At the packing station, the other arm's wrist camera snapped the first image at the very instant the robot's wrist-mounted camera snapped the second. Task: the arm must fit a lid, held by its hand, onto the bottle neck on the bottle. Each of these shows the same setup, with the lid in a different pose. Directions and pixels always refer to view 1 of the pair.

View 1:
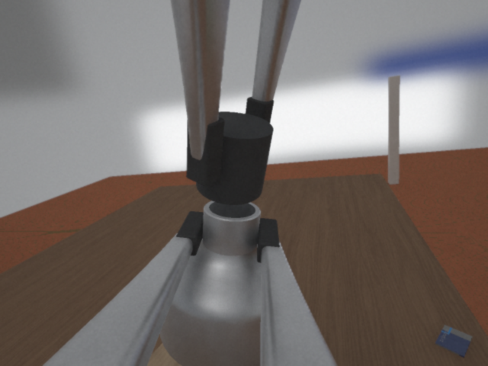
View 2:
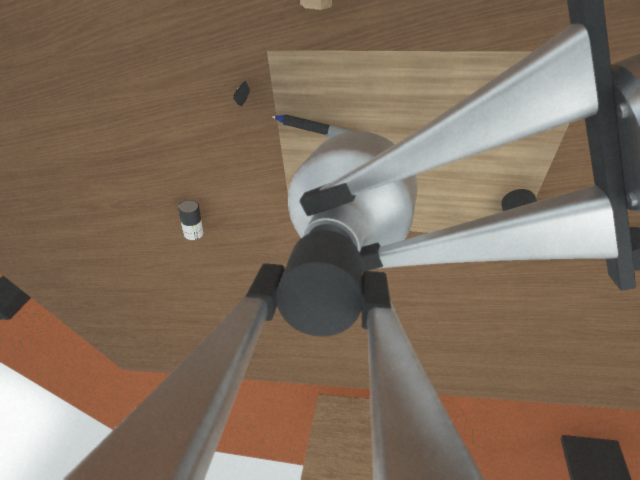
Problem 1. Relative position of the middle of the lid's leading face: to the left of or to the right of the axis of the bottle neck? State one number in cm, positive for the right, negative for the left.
-0.2
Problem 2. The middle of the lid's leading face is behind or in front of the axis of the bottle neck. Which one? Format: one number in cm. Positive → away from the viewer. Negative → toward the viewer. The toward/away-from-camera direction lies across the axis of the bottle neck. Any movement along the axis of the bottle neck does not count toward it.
0.0
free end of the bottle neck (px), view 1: [232, 208]
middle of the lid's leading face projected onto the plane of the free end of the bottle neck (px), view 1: [227, 208]
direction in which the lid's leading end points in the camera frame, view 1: [-0.12, 0.84, 0.53]
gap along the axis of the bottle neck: 1.2 cm

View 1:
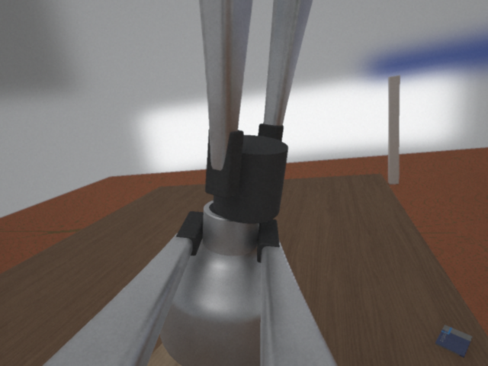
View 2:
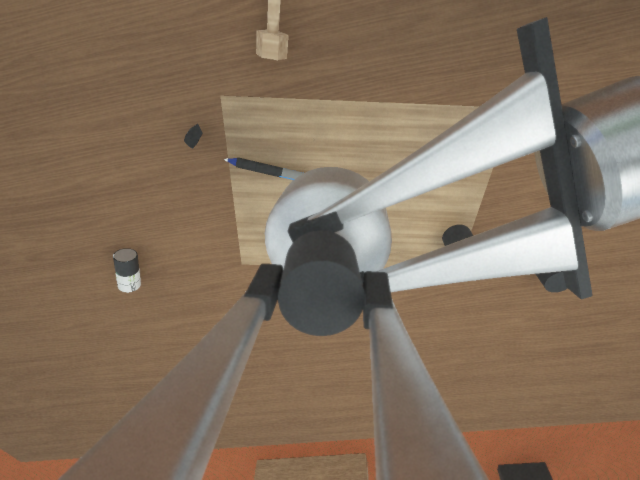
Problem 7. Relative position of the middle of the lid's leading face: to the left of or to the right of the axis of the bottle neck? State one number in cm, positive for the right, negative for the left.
0.7
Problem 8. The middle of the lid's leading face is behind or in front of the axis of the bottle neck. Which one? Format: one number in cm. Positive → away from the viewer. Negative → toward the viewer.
-0.4
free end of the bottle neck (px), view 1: [232, 208]
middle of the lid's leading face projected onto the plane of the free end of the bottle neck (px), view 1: [245, 212]
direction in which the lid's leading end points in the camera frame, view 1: [-0.08, 0.91, 0.40]
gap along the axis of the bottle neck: 0.3 cm

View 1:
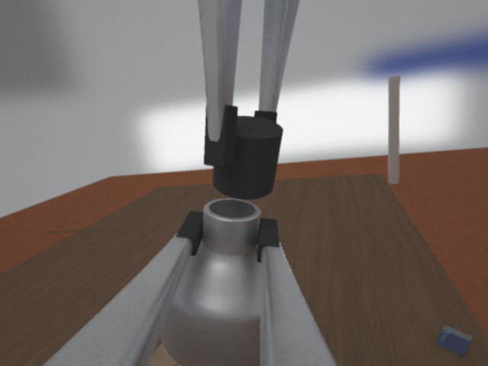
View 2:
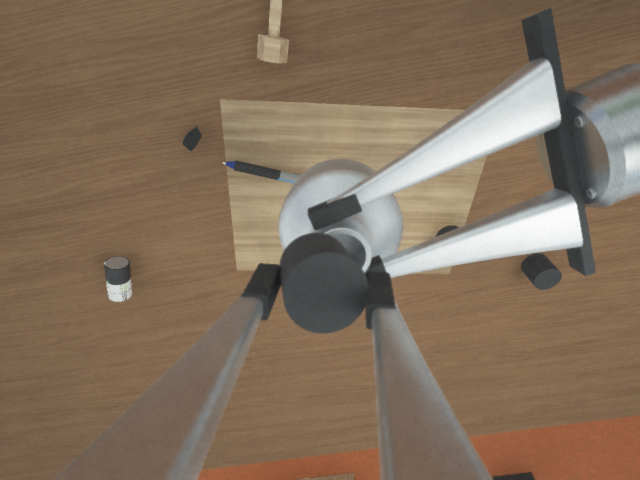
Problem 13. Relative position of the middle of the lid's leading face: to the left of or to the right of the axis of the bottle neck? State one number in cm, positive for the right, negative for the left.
0.5
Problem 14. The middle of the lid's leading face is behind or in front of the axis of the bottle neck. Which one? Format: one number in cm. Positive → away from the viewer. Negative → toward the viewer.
1.2
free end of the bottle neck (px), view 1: [232, 208]
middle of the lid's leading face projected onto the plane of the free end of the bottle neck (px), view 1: [241, 200]
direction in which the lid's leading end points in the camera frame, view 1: [-0.10, 0.86, 0.50]
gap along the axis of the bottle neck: 1.0 cm

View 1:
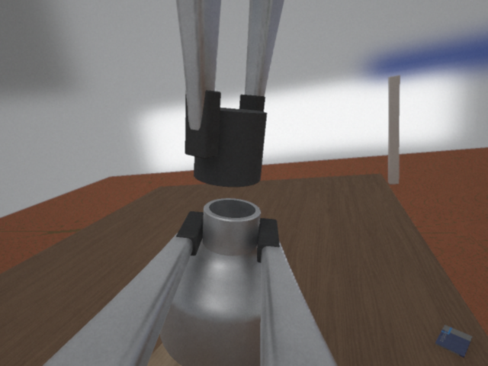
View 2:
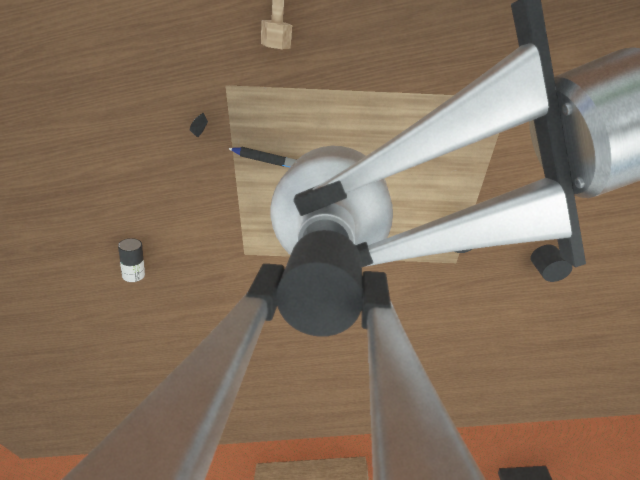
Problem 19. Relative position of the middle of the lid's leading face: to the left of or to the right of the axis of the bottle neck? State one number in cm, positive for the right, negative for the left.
-0.4
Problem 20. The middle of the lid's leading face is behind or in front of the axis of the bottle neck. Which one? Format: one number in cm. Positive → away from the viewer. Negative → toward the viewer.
0.0
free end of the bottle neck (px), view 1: [232, 208]
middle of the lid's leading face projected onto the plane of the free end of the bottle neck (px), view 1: [225, 207]
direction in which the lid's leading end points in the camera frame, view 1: [-0.08, 0.95, 0.30]
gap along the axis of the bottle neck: 1.6 cm

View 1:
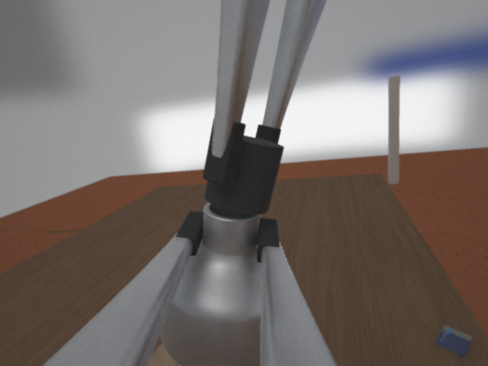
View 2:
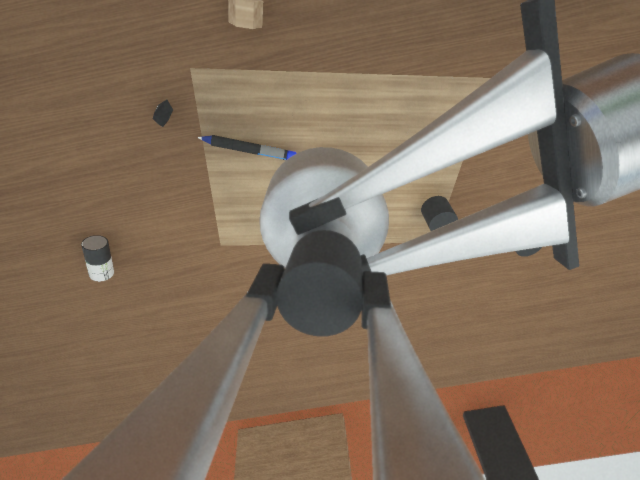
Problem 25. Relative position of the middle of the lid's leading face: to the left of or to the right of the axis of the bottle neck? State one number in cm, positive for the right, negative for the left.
0.2
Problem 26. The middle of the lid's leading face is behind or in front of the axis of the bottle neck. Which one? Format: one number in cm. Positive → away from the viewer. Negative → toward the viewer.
-0.1
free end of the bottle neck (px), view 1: [232, 208]
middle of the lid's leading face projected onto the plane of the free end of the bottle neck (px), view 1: [236, 208]
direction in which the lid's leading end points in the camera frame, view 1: [-0.21, 0.94, 0.25]
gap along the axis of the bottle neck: 0.4 cm

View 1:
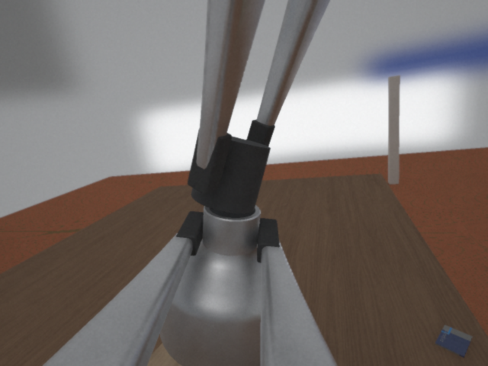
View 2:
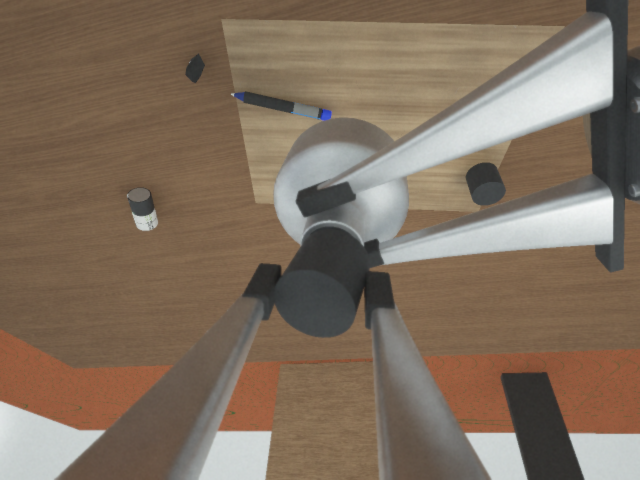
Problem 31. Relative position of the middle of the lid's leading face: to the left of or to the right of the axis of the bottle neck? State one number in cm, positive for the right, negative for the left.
-0.5
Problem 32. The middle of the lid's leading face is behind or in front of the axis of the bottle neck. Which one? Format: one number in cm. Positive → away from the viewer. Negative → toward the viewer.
0.1
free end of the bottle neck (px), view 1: [232, 208]
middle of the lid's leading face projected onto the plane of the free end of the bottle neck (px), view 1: [222, 206]
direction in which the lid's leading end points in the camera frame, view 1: [-0.24, 0.95, 0.21]
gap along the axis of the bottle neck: 0.3 cm
